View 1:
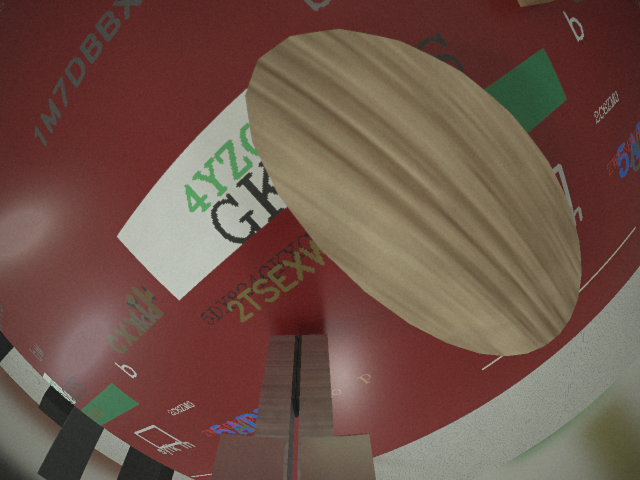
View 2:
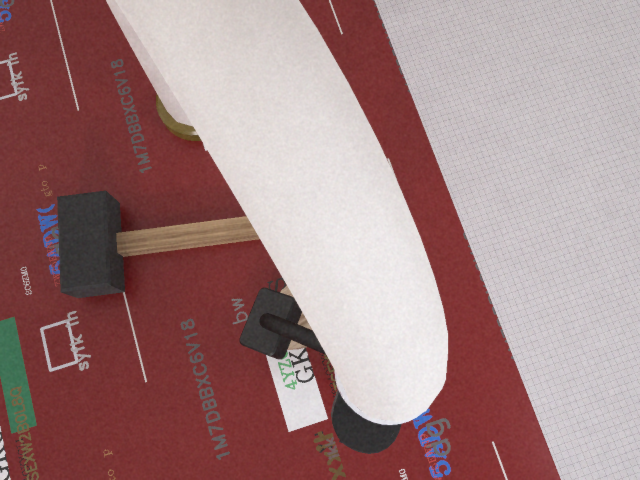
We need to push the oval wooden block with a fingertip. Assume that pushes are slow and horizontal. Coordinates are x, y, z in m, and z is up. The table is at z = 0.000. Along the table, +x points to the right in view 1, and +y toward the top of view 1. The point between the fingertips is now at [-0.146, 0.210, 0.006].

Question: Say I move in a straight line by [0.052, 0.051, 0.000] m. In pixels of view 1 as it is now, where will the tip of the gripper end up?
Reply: [427, 243]

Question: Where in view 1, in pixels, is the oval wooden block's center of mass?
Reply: [466, 229]

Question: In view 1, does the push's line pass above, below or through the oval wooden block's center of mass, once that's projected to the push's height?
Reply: Through it

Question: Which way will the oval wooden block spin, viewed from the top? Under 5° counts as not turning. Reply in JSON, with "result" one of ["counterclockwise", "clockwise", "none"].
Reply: {"result": "none"}
